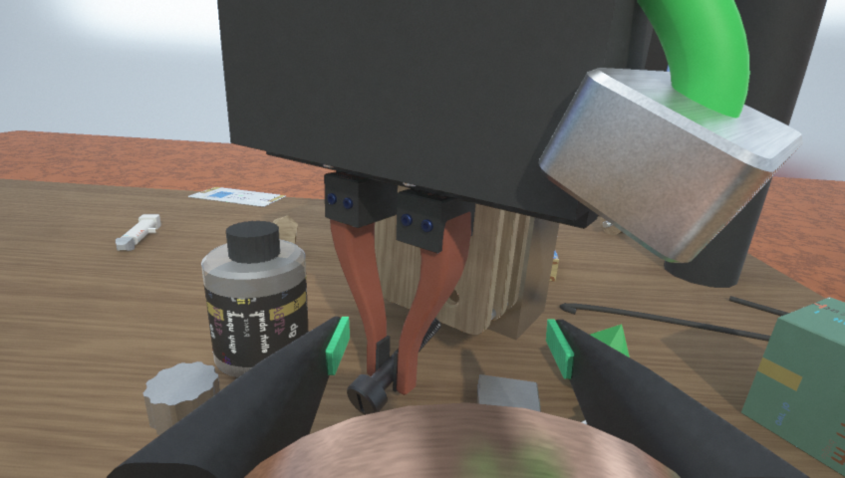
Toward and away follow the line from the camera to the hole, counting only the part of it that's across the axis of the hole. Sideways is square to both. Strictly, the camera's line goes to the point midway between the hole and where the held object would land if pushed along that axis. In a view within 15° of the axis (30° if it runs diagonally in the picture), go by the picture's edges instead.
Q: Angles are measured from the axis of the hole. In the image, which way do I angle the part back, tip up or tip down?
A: Tip down

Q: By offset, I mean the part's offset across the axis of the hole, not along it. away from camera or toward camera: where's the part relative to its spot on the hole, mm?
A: away from camera, 5.3 mm

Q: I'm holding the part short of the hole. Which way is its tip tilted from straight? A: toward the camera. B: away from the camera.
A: A

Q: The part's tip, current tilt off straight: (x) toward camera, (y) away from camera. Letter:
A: x

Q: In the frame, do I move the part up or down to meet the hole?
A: up

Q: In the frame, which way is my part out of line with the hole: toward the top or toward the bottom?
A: bottom
